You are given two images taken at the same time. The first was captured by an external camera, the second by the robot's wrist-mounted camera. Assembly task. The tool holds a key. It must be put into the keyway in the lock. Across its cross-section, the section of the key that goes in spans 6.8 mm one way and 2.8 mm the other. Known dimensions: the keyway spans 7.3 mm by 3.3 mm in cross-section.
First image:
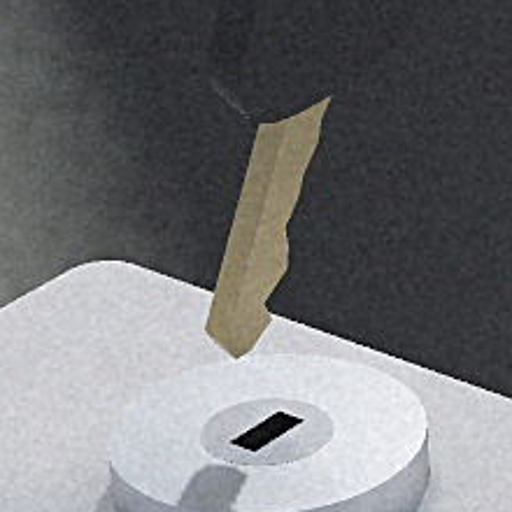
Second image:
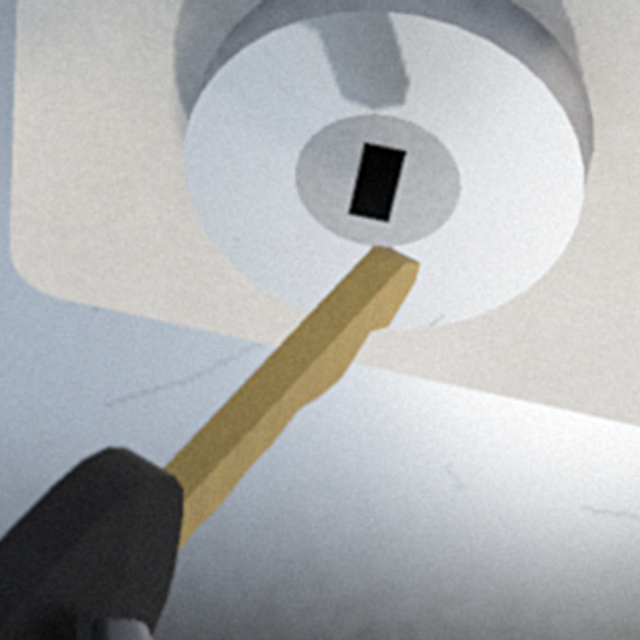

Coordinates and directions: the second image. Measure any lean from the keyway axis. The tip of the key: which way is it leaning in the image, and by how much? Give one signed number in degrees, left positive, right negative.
-21°
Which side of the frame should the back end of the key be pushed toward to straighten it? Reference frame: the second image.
Right
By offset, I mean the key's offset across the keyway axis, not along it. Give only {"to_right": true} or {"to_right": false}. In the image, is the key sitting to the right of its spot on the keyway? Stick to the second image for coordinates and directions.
{"to_right": true}
